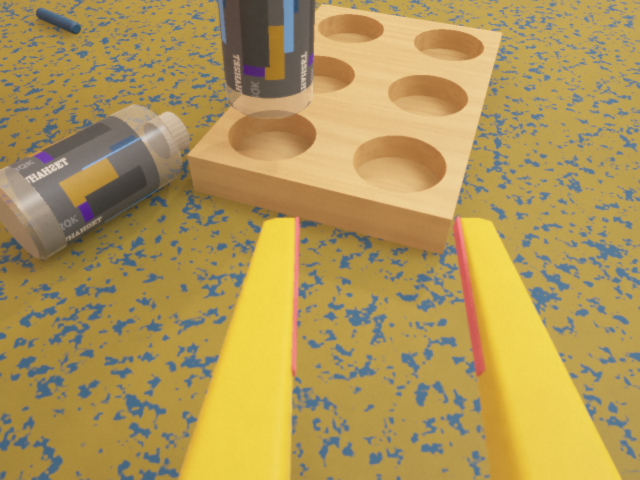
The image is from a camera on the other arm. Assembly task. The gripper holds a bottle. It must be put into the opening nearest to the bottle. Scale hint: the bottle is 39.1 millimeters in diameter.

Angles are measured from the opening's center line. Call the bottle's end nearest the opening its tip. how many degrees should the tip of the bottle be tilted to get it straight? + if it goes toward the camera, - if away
-2°
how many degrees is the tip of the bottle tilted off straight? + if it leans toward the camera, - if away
+2°
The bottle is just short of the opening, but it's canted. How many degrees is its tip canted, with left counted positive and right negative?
+2°
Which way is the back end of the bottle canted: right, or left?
It's canted right.
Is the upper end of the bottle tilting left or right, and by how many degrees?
Right, 2 degrees
